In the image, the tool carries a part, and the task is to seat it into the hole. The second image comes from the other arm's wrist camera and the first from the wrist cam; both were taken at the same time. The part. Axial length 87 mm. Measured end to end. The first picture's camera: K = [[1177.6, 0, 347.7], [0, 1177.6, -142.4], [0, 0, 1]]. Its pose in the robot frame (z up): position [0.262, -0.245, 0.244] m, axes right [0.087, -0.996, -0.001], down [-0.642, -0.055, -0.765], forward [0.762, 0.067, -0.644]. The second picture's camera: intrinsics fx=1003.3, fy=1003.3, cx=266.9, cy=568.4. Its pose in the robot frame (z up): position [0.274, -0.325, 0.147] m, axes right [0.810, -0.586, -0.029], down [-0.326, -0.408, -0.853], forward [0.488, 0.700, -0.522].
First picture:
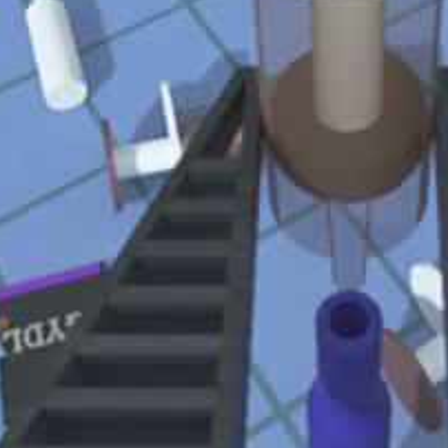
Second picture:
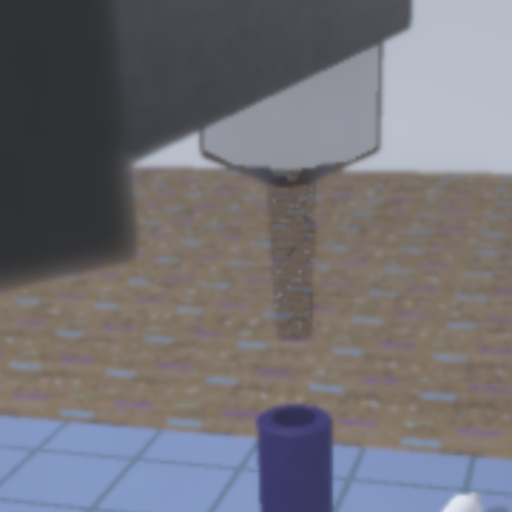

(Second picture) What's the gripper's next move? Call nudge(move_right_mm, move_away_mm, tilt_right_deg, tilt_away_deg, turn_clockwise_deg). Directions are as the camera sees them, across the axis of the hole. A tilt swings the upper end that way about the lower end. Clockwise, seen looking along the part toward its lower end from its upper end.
nudge(-0.1, -0.1, 0, 0, 0)
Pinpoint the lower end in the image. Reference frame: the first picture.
(348, 278)
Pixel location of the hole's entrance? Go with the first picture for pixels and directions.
(349, 319)
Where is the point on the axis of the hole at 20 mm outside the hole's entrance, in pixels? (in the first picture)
(348, 231)
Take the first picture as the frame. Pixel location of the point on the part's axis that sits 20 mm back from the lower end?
(348, 183)
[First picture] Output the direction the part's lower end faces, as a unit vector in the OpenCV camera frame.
[0.00, 0.76, 0.65]
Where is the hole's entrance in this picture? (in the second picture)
(294, 417)
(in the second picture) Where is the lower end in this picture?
(293, 335)
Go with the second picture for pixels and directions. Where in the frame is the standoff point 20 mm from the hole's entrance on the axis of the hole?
(291, 238)
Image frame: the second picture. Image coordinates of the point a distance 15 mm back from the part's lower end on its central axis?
(291, 192)
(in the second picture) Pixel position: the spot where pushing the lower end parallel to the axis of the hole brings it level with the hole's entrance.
(295, 416)
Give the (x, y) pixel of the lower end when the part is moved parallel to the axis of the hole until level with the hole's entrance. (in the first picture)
(349, 318)
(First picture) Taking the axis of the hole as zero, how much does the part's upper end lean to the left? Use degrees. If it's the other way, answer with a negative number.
0
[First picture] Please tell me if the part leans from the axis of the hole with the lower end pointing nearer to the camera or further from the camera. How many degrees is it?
0°
